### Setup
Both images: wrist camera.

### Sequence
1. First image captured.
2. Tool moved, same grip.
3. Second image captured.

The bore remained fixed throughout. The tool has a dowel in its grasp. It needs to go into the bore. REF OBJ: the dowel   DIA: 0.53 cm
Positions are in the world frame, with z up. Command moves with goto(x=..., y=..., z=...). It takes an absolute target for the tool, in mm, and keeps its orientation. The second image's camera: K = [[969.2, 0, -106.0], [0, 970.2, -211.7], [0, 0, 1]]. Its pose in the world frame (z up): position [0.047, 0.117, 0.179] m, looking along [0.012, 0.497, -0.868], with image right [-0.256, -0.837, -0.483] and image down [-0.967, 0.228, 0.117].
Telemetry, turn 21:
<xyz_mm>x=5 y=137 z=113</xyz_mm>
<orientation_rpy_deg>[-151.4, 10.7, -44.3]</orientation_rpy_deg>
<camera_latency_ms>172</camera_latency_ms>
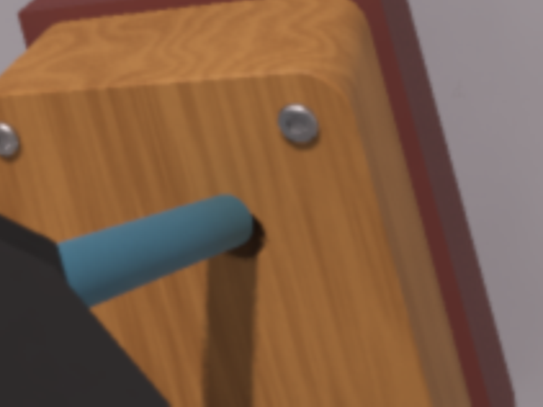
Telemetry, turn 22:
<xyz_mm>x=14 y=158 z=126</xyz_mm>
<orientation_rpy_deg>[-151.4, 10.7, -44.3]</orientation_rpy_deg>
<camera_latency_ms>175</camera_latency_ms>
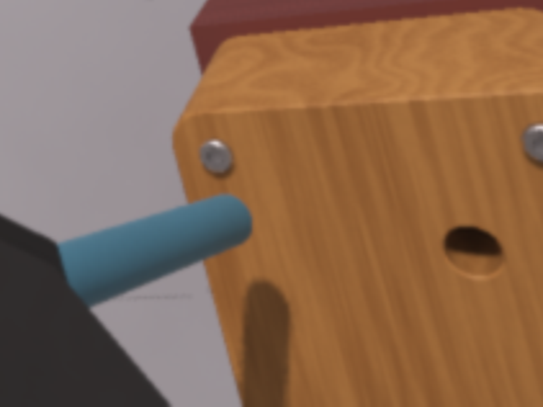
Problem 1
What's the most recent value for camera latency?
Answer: 175 ms
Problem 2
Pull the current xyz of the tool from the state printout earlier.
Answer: x=14 y=158 z=126
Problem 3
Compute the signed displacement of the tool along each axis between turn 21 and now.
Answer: x=9 y=21 z=13
